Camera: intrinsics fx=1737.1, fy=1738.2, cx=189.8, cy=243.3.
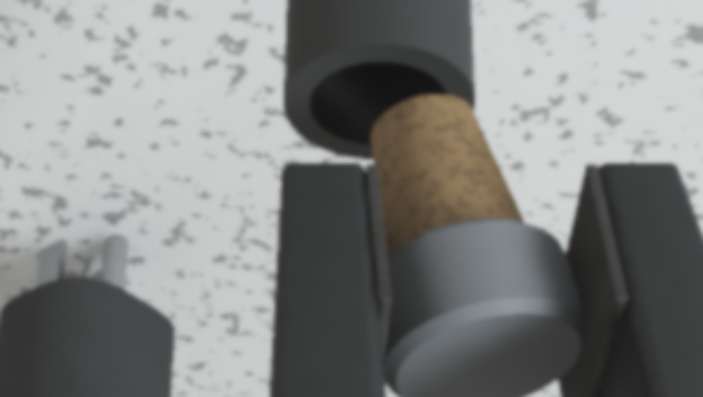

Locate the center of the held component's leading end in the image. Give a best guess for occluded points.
(423, 128)
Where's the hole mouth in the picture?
(378, 104)
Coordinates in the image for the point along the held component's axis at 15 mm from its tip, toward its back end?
(457, 252)
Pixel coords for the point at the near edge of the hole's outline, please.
(377, 61)
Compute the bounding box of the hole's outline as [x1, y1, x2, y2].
[309, 61, 448, 145]
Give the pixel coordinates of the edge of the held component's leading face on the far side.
(423, 159)
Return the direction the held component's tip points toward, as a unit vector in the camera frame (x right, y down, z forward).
[-0.14, -0.82, 0.56]
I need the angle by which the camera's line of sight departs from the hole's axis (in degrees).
53°
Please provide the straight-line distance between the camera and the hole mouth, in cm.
17.9 cm
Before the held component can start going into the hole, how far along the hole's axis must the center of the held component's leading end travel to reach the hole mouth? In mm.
4.3 mm
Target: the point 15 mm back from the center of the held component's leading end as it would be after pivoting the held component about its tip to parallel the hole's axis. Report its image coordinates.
(425, 256)
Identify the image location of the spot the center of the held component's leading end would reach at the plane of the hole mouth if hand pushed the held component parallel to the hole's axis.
(422, 94)
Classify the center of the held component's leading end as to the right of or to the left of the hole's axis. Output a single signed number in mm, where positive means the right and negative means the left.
4.4
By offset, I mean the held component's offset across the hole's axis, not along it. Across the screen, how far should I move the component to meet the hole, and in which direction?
4.4 mm to the left
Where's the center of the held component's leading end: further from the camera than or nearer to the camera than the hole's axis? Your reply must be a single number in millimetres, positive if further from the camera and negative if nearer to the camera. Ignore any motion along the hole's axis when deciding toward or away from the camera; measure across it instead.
-1.6
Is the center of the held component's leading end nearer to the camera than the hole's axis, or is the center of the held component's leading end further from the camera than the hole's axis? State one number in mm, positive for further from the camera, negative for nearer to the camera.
-1.6
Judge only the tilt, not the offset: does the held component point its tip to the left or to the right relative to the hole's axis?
Left
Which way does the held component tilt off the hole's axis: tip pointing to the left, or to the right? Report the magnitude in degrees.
Left, 11°
